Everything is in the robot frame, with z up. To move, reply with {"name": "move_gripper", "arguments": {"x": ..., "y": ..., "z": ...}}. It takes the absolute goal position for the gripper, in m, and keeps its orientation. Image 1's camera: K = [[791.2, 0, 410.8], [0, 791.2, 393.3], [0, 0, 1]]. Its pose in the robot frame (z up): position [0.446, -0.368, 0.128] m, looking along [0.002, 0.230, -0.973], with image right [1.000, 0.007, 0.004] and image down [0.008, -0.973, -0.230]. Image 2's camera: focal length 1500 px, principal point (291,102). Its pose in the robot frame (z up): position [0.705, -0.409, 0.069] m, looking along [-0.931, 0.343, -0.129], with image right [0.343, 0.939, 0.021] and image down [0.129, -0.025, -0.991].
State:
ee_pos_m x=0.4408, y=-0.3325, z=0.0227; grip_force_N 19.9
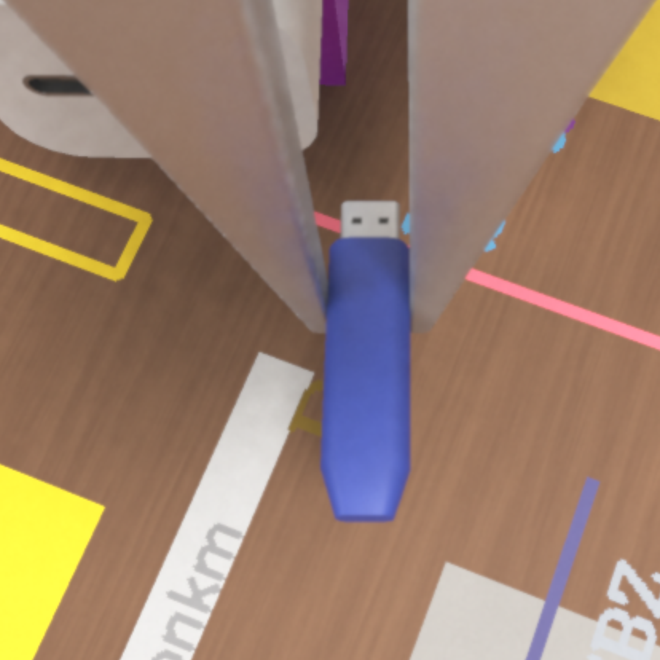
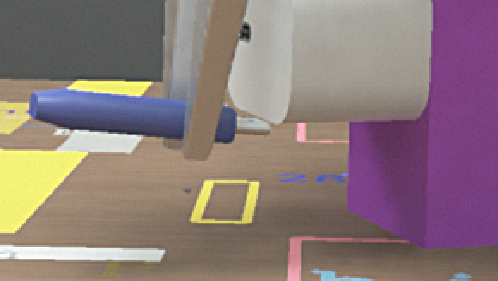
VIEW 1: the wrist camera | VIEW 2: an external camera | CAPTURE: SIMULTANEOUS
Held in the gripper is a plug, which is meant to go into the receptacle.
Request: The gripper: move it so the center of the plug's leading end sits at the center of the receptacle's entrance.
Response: {"name": "move_gripper", "arguments": {"x": 0.4039, "y": -0.3245, "z": 0.0377}}
